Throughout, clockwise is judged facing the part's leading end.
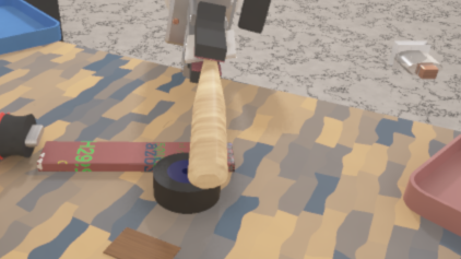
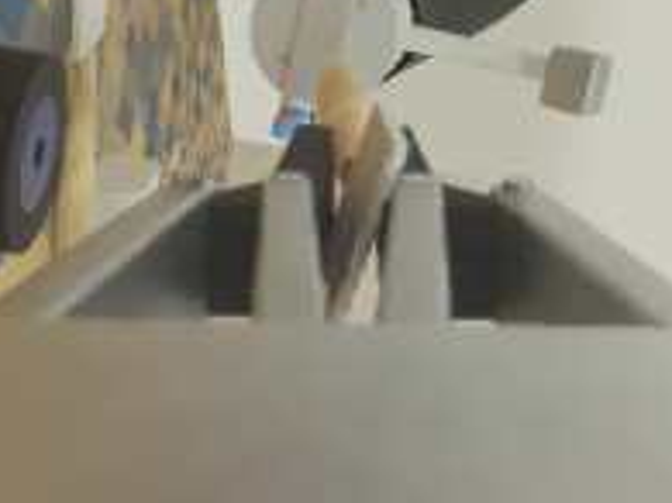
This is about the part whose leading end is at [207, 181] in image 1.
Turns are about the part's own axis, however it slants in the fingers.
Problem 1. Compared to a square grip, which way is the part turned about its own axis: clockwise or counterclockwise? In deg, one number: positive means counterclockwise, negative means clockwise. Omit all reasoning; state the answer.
+19
